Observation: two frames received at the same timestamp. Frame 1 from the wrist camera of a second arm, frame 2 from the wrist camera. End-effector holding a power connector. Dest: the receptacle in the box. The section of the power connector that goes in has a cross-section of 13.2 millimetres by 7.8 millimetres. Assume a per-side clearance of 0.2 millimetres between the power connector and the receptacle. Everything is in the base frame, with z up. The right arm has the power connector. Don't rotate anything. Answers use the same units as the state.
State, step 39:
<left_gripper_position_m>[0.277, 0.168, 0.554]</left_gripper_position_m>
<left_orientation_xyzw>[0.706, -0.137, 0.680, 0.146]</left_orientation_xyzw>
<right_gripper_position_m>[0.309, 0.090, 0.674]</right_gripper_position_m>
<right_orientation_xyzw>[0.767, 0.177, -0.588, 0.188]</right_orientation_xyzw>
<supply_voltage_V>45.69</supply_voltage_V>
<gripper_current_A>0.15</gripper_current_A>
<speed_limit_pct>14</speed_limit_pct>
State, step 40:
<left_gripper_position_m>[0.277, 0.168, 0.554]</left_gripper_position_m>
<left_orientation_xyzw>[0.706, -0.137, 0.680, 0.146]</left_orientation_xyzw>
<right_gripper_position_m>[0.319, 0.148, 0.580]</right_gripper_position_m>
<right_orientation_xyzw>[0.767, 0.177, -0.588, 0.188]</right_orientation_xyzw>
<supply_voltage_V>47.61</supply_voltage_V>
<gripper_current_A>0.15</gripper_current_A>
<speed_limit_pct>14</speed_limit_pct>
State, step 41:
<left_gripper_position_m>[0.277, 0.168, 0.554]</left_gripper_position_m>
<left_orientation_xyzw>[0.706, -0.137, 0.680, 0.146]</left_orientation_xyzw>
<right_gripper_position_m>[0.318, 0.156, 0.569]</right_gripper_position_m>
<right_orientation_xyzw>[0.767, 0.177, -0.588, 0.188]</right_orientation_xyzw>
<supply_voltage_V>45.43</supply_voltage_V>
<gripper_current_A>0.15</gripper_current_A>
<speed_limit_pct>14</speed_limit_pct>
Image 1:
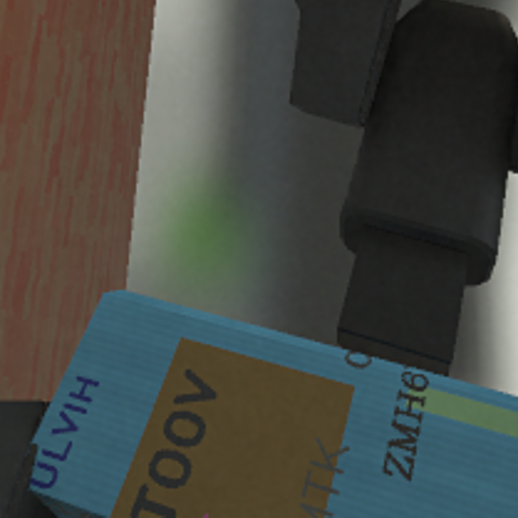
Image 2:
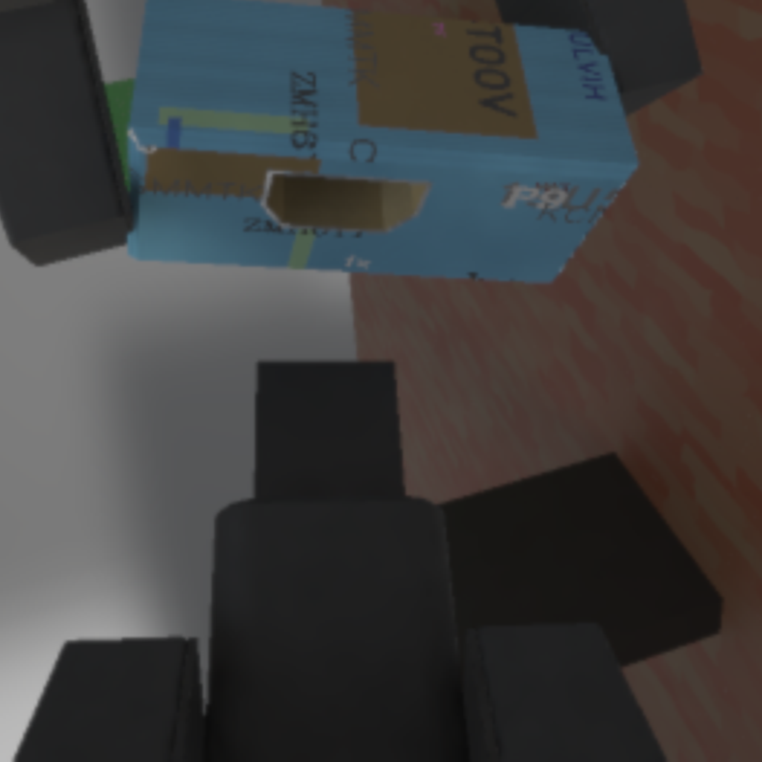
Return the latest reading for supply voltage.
45.43 V

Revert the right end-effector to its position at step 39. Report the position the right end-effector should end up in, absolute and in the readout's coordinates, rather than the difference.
[0.309, 0.090, 0.674]
